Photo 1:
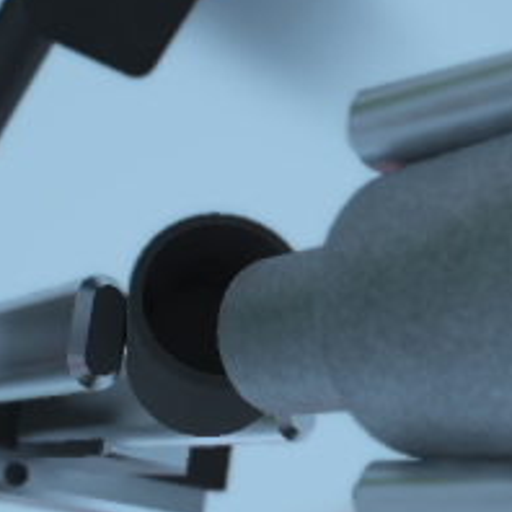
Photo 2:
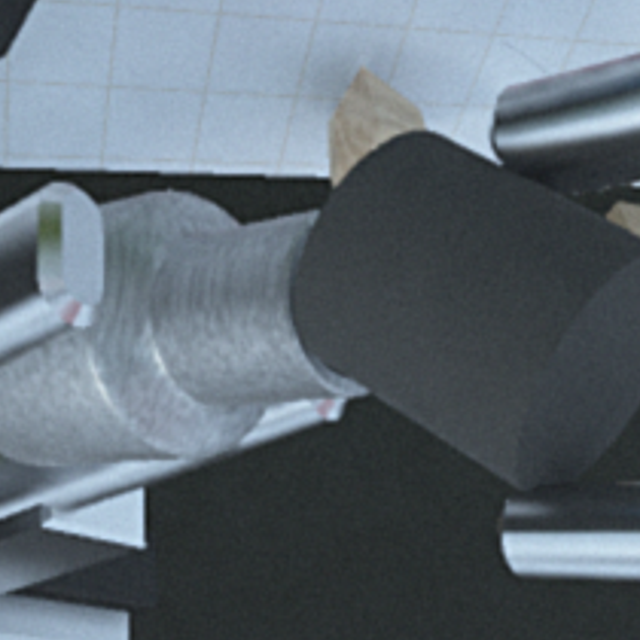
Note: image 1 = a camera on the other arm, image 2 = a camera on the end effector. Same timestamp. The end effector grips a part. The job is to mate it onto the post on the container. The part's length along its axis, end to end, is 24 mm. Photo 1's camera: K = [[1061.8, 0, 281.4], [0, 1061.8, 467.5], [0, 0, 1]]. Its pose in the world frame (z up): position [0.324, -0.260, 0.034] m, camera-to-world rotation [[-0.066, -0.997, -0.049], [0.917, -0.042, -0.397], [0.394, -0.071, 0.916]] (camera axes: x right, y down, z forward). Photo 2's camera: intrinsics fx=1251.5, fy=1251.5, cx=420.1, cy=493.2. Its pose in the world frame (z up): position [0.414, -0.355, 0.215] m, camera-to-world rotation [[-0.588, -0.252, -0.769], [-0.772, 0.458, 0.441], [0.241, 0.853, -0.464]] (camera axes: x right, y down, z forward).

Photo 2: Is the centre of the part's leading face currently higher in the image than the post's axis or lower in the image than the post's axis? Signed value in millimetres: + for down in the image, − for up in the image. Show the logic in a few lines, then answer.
Leading end at x=381, y=249, post at x=350, y=302
Gap along the axis ≈ 7.5 mm
Pushed straight on, it lands at x=316, y=261
Its miss has a component of 46.3 px up in the image
Scale that way ≈ 11.08 px/mm
Offset = 46.3 / 11.08 = 4.2 mm
Final answer: -4.2

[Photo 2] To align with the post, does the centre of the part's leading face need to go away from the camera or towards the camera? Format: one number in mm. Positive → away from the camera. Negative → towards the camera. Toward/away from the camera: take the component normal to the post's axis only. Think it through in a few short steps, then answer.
Photo 2: leading end at x=381, y=249, post at x=350, y=302
Photo 1: leading end at x=222, y=298, post at x=279, y=337
Let g be the gap along the axis, d the offset away from photo 2's camera, and s the offset downward in photo 2
s ≈ -4.2 mm
In photo 2 it looks 3.3 mm out along the axis: 0.77 g + 0.64 d + 0.01 s = 3.3
In photo 1 it looks -5.5 mm across the axis (down is positive): 0.82 d + 0.57 s = -5.5
Solving: g = 7.5 mm, d = -3.8 mm
Final answer: 3.8

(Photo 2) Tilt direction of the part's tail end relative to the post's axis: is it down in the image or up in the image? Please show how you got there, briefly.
Leading end at x=381, y=249
20 mm back along its center line: x=565, y=356
If it were straight, that would be at x=583, y=213
The difference has a component of 138.6 px down in the image
At about 12.89 px/mm, that's 138.6 / 12.89 = 10.8 mm
Its tail end leans asin(10.8 / 20) = 33° that way, so its leading end points up in the image
Final answer: Down

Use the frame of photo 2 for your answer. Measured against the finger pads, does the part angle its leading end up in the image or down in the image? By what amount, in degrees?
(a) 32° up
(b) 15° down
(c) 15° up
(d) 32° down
a
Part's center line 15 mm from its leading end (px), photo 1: x=210, y=340
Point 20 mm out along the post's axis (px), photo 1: x=178, y=353
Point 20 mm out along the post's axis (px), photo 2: x=533, y=275
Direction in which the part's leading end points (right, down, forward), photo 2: [-0.75, -0.51, 0.42]
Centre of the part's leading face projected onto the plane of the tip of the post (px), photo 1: x=262, y=289

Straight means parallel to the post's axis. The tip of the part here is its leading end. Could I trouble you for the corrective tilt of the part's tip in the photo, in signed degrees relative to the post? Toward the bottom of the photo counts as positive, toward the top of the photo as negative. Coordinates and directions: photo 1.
+18°

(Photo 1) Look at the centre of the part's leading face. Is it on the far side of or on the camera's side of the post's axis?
Camera's side
